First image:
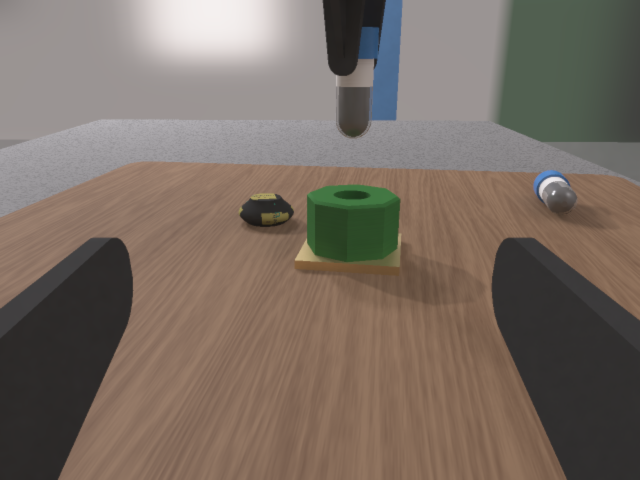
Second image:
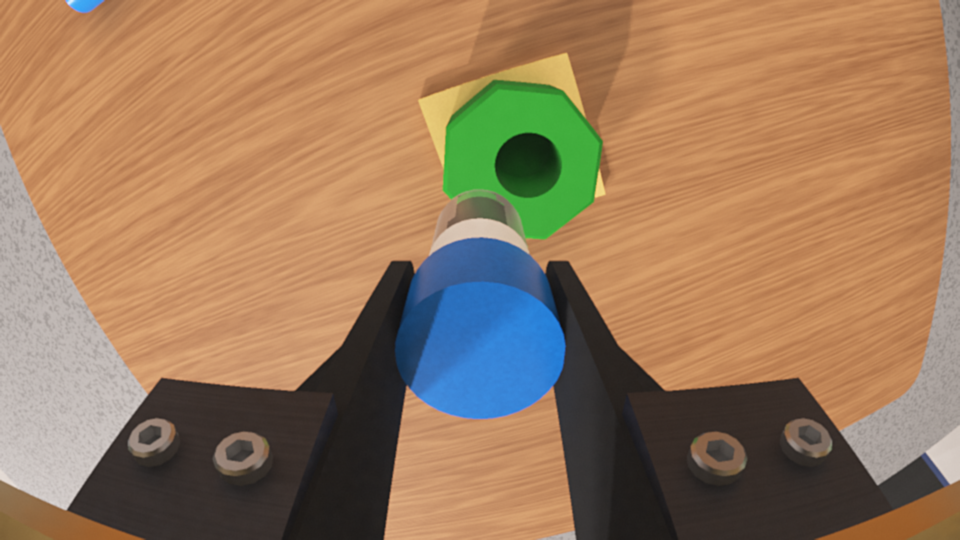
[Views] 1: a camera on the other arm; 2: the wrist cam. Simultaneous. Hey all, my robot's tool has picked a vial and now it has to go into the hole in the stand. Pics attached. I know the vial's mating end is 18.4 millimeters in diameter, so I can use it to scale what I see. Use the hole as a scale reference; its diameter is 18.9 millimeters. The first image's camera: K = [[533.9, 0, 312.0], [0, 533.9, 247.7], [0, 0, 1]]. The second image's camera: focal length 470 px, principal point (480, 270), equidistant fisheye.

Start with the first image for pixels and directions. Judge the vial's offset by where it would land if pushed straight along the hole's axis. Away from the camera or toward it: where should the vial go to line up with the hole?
Toward it
